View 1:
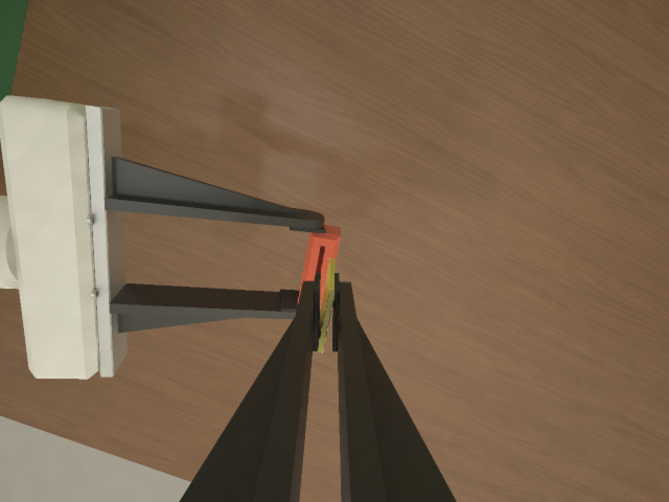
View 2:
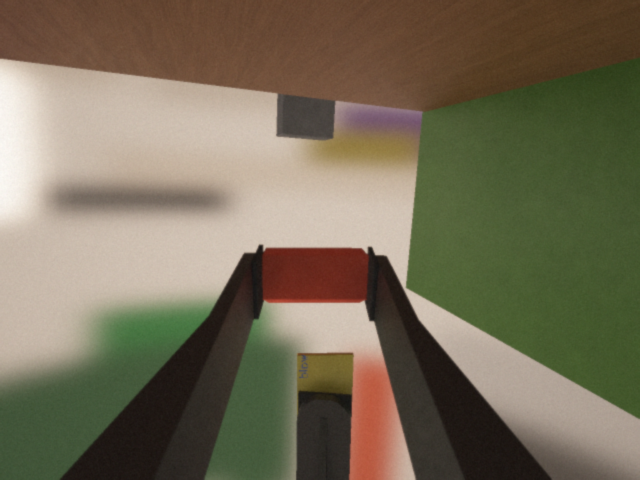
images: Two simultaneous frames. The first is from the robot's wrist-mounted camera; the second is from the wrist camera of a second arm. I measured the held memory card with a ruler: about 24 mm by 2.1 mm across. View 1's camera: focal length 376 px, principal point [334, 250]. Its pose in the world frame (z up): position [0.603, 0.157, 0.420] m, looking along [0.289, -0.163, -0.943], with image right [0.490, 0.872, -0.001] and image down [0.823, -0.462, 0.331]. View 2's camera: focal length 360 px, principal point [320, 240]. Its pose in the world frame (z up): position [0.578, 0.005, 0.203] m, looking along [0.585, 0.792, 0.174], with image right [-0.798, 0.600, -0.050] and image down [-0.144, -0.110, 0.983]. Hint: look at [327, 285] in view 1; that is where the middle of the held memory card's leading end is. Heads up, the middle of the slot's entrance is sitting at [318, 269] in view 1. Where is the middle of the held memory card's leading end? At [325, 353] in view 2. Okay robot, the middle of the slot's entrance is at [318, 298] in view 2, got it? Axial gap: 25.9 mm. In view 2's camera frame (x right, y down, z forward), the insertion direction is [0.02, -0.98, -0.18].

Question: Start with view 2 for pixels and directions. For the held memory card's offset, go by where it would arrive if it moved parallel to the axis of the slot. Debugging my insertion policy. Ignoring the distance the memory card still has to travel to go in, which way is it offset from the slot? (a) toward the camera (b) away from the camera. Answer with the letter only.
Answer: b
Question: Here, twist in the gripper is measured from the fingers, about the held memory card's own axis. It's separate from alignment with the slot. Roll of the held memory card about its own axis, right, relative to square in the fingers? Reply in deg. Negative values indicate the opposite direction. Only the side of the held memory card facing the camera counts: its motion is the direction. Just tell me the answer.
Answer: 9
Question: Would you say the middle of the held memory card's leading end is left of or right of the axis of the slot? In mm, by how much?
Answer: right, 3.3 mm
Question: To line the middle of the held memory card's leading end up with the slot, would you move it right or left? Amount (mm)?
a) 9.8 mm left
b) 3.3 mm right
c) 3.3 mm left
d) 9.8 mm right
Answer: c
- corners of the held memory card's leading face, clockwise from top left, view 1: [330, 257], [335, 258], [324, 311], [319, 310]
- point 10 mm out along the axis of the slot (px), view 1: [317, 277]
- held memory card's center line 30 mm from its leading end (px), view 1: [326, 319]
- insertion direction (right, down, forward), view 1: [-0.01, -0.30, 0.95]
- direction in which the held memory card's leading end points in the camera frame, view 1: [-0.01, -0.30, 0.95]
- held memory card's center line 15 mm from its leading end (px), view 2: [324, 385]
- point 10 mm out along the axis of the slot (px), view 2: [318, 322]
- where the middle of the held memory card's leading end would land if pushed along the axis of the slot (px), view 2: [326, 295]
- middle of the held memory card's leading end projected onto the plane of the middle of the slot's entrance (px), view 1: [327, 264]
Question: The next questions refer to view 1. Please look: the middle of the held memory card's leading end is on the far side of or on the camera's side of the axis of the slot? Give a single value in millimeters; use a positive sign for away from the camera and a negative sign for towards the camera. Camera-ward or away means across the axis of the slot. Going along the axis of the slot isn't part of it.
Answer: -3.1
